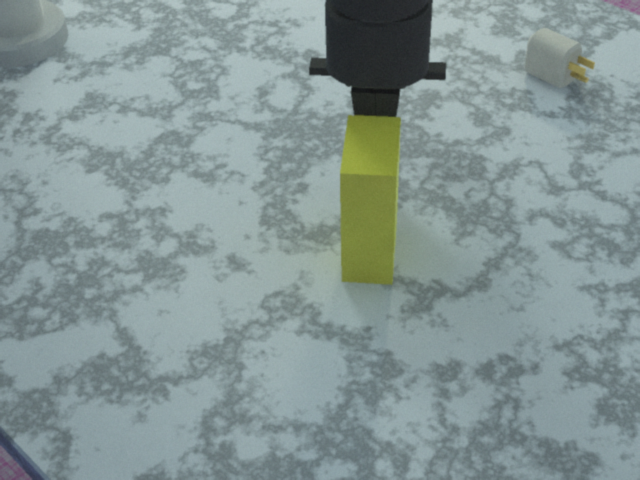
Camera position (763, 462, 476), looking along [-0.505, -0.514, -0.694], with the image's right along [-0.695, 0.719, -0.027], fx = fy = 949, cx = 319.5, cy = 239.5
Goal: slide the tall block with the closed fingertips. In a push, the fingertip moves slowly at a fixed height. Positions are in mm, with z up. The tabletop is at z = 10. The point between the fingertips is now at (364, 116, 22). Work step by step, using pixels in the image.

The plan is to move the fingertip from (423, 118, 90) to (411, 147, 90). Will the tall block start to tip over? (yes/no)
Center of mass: (370, 201)
Path: (317, 151) to (364, 162)
The push is 80 mm up, and the edge of the base is 19 mm past the center of mass.
Tipping takes table friction over about 0.2, and most tables have more.
Answer: yes
